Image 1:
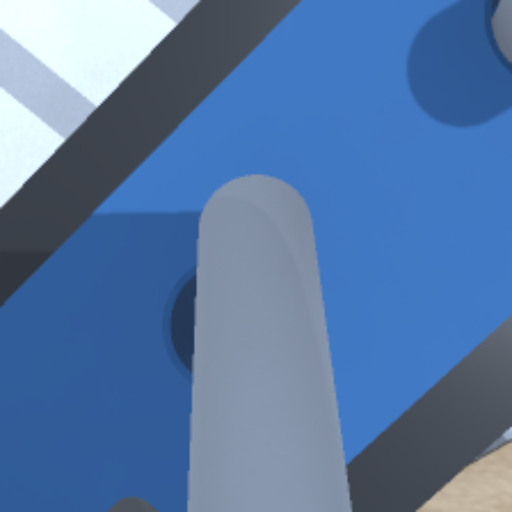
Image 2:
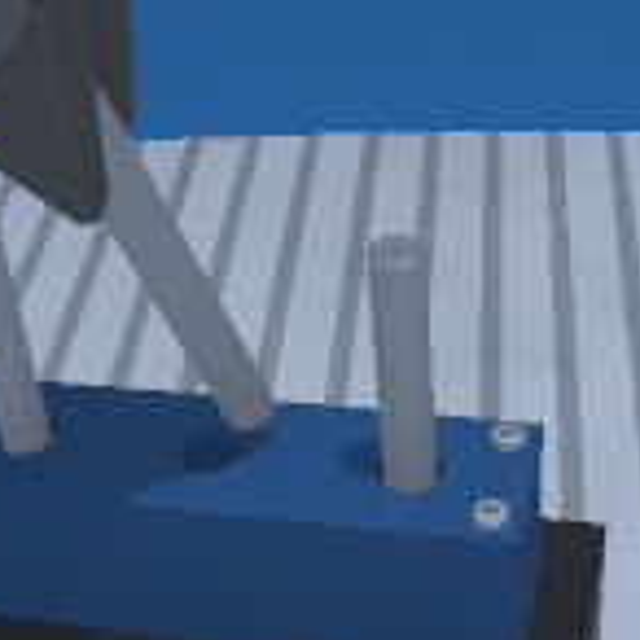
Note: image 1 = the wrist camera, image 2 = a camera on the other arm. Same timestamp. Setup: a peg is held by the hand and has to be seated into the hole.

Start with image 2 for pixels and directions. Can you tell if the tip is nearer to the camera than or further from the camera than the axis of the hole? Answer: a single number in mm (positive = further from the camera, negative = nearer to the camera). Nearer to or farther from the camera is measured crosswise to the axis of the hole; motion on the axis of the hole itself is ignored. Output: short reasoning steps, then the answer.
Tip at [251, 410], hole at [209, 450]
Gap along the axis ≈ 6.6 mm
Pushed straight in, it lands at [255, 438]
Its miss has a component of 3.7 px further from the camera
Scale that way ≈ 3.57 px/mm
Offset = 3.7 / 3.57 = 1.0 mm
Answer: 1.0
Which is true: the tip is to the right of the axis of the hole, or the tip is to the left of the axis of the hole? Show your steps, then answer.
Tip at [251, 410], hole at [209, 450]
Gap along the axis ≈ 6.6 mm
Pushed straight in, it lands at [255, 438]
Its miss has a component of 47.1 px to the right
Scale that way ≈ 5.52 px/mm
Offset = 47.1 / 5.52 = 8.5 mm
Answer: right
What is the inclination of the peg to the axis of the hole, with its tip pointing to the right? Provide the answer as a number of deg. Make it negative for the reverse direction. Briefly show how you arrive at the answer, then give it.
Tip at [251, 410]
50 mm back along its center line: [145, 230]
If it were straight, that would be at [217, 168]
The difference has a component of 79.9 px to the left
At about 6.4 px/mm, that's 79.9 / 6.4 = 12.5 mm
Its rear end leans asin(12.5 / 50) = 14° that way, so its tip points to the right
Answer: 14
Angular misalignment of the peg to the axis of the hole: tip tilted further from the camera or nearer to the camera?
further
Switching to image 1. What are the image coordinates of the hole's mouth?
[231, 326]
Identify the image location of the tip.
[255, 228]
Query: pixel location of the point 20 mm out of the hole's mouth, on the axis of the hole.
[207, 340]
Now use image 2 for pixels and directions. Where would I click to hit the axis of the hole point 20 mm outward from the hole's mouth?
[194, 362]
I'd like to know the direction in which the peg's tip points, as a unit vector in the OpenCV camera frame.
[0.20, 0.51, 0.83]
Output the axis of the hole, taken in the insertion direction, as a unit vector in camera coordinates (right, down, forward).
[0.01, 0.74, 0.68]
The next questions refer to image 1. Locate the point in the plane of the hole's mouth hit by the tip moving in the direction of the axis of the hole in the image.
[261, 228]
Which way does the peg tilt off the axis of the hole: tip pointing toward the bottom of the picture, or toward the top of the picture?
up
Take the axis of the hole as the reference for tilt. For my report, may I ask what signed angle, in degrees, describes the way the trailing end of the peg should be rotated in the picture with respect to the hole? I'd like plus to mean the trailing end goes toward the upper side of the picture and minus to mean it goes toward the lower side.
+18°
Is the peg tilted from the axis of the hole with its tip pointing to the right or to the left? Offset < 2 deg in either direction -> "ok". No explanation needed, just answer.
left
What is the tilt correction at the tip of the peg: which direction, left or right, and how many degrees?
Right, 5°
